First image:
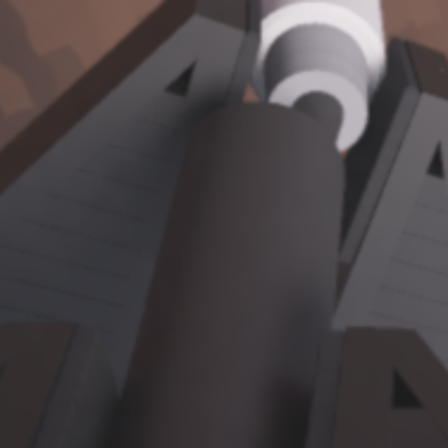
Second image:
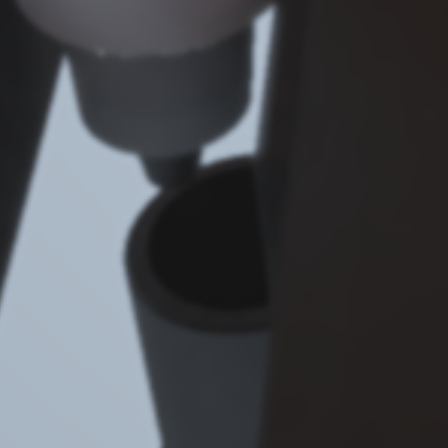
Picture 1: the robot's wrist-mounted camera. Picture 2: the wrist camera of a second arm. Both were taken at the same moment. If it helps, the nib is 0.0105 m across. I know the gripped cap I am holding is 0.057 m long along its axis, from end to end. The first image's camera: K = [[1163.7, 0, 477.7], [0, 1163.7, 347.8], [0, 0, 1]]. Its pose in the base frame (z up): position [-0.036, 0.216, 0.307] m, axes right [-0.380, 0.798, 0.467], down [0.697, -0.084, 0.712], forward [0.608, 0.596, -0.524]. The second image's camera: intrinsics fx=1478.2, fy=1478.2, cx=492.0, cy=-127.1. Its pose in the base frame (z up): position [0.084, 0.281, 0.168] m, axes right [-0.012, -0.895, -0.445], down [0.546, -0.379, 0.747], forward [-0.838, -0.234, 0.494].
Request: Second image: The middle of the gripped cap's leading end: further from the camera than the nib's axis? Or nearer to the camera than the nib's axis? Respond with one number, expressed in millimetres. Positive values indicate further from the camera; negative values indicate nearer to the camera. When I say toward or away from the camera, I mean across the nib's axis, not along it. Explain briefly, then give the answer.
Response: The second image: leading end at (248, 233), nib at (172, 169)
The first image: leading end at (265, 167), nib at (318, 147)
Let g be the gap along the axis, d the offset away from the second image's camera, and s the offset to the right in the second image
s ≈ 4.0 mm
In the second image it looks 4.1 mm out along the axis: 0.72 g - 0.7 d + 0.02 s = 4.1
In the first image it looks -4.8 mm across the axis (right is positive): 0.51 d - 0.86 s = -4.8
Solving: g = 3.0 mm, d = -2.7 mm
Answer: -2.7
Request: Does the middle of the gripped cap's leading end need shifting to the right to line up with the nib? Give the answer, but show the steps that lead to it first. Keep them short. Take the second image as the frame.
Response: Leading end at (248, 233), nib at (172, 169)
Gap along the axis ≈ 3.1 mm
Pushed straight on, it lands at (246, 194)
Its miss has a component of 72.6 px to the right
Scale that way ≈ 17.97 px/mm
Offset = 72.6 / 17.97 = 4.0 mm
Answer: No
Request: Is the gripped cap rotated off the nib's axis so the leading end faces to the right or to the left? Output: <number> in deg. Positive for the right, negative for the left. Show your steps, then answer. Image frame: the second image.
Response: Leading end at (248, 233)
10 mm back along its center line: (266, 351)
If it were straight, that would be at (254, 348)
The difference has a component of 11.5 px to the right
At about 16.63 px/mm, that's 11.5 / 16.63 = 0.7 mm
Its back end leans asin(0.7 / 10) = 4° that way, so its leading end points to the left
Answer: -4
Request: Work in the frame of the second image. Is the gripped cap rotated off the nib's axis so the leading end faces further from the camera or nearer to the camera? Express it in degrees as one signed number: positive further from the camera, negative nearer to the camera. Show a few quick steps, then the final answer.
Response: Leading end at (248, 233)
10 mm back along its center line: (266, 351)
If it were straight, that would be at (254, 348)
The difference has a component of 5.6 px nearer to the camera
At about 13.26 px/mm, that's 5.6 / 13.26 = 0.4 mm
Its back end leans asin(0.4 / 10) = 2° that way, so its leading end points further from the camera
Answer: 2
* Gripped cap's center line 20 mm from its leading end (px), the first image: (240, 315)
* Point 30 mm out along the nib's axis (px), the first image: (324, 374)
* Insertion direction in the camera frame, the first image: [-0.11, -0.69, 0.72]
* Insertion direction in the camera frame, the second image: [0.06, -0.84, -0.55]
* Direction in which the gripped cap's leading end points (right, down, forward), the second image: [-0.02, -0.85, -0.52]
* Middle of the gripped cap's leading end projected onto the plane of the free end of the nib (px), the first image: (265, 148)
